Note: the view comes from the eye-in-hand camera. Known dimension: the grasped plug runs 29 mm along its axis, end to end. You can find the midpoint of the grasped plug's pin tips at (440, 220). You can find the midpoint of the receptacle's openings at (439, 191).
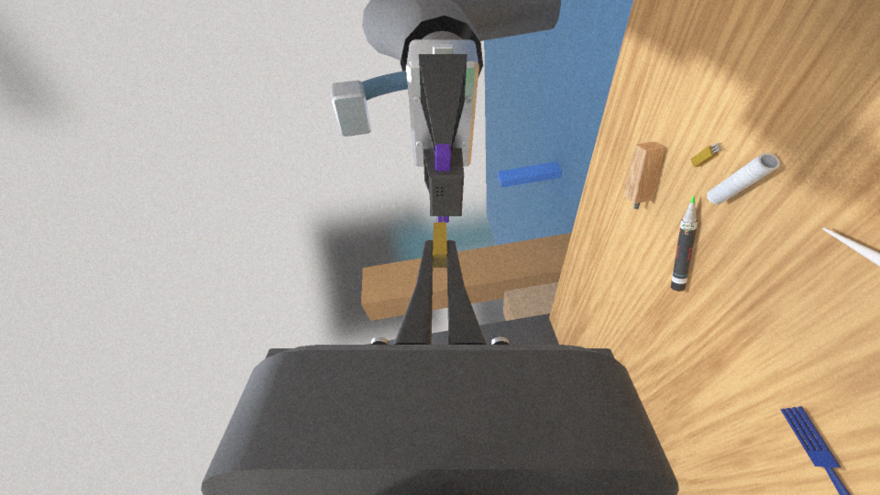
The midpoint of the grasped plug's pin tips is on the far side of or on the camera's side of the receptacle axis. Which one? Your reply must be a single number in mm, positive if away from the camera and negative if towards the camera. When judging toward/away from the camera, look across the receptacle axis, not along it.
0.2
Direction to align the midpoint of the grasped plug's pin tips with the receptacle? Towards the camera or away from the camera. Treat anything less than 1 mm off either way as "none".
none
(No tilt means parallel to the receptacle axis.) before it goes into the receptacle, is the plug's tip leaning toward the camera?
no
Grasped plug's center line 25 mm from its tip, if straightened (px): (439, 258)
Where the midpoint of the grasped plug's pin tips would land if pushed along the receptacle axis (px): (440, 191)
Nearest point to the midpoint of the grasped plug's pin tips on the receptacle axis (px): (439, 220)
